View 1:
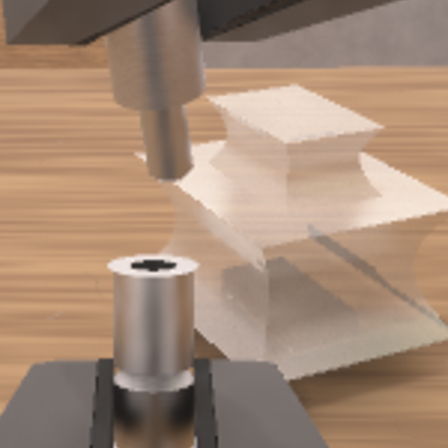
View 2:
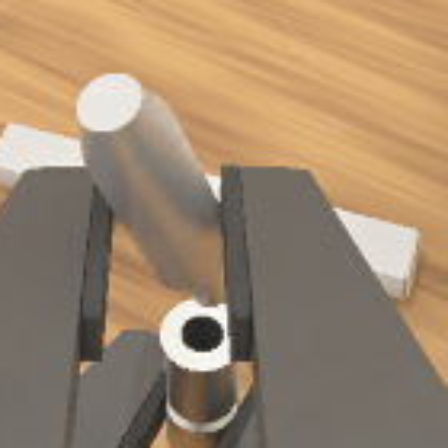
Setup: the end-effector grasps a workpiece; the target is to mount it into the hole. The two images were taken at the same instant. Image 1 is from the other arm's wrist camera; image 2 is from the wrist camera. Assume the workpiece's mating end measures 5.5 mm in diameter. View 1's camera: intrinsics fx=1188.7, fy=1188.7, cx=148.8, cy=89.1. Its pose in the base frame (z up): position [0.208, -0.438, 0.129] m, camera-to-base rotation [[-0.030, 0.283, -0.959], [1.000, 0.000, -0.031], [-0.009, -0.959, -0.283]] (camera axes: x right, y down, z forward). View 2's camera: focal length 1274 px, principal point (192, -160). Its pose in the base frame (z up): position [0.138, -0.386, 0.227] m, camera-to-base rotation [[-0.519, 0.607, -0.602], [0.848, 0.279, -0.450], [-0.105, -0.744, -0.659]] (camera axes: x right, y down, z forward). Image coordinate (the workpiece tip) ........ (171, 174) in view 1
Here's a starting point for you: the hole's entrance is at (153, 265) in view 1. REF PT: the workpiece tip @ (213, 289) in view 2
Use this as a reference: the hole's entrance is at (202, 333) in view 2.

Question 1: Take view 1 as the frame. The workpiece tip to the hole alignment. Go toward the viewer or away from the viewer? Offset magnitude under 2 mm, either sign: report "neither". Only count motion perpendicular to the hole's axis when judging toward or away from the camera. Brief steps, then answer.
View 1: tip at (171, 174), hole at (153, 265)
View 2: tip at (213, 289), hole at (202, 333)
Let g be the gap along the axis, d the offset away from view 1's camera, and s the offset to the right in view 1
s ≈ 2.2 mm
In view 1 it looks 10.7 mm out along the axis: 0.97 g + 0.23 d = 10.7
In view 2 it looks 5.2 mm out along the axis: 0.6 g + 0.69 d - 0.4 s = 5.2
Solving: g = 11.3 mm, d = -1.0 mm
Answer: neither
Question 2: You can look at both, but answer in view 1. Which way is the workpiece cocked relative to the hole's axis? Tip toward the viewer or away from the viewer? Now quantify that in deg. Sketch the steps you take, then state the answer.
If it were straight, the workpiece would be seen about 81° from end-on
It's seen about 63° from end-on
Its back end leans 81 - 63 = 18° toward the viewer, so its tip points away from the viewer
Answer: Away, 18°
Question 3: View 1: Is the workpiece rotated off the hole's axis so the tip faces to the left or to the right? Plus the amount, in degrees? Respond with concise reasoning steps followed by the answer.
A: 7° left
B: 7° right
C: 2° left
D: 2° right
Tip at (171, 174)
10 mm back along its center line: (160, 98)
If it were straight, that would be at (171, 91)
The difference has a component of 10.4 px to the left
At about 8.53 px/mm, that's 10.4 / 8.53 = 1.2 mm
Its back end leans asin(1.2 / 10) = 7° that way, so its tip points to the right
Answer: B
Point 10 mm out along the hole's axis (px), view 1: (153, 184)
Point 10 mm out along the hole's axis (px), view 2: (202, 283)
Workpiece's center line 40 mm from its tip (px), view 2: (115, 113)
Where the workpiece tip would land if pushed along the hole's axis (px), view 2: (212, 347)
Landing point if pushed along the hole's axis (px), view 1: (171, 267)
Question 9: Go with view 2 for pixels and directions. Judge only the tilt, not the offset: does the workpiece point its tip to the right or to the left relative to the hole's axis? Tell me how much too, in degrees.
Right, 15°
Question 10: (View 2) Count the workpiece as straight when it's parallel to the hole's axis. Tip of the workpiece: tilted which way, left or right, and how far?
15° to the right
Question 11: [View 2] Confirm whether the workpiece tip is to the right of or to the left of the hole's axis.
Right
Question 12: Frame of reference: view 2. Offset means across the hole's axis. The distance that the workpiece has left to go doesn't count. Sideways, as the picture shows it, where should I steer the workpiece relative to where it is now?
Further left
